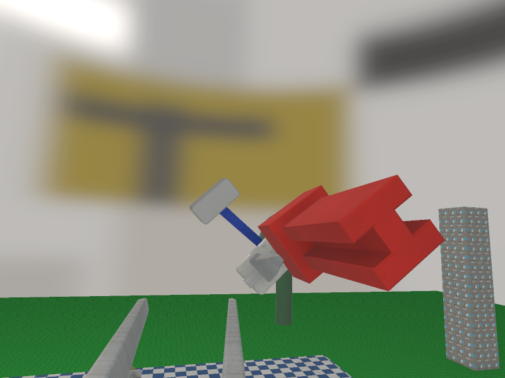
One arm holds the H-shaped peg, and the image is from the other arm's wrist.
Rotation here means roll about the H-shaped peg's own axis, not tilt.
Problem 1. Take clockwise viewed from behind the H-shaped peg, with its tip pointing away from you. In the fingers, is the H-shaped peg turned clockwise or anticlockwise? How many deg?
7° anticlockwise
